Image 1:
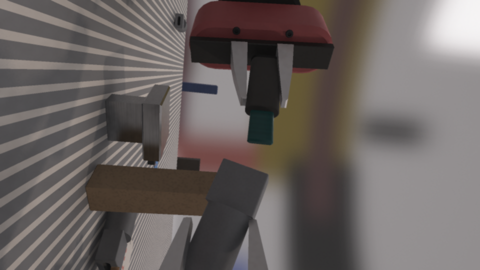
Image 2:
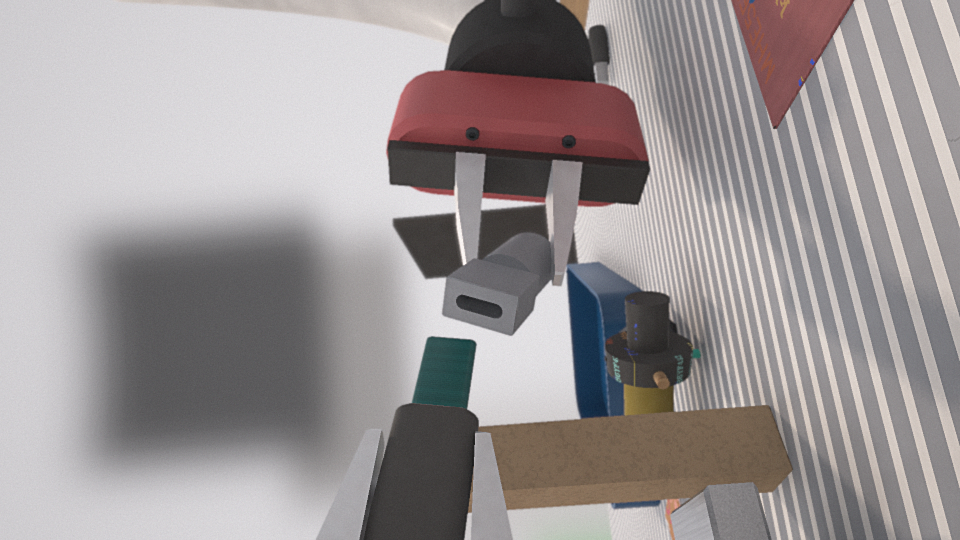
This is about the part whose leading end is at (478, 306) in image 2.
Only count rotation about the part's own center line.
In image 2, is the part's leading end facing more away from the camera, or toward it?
Toward

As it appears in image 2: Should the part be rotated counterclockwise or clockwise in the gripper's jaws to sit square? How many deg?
3 degrees counterclockwise
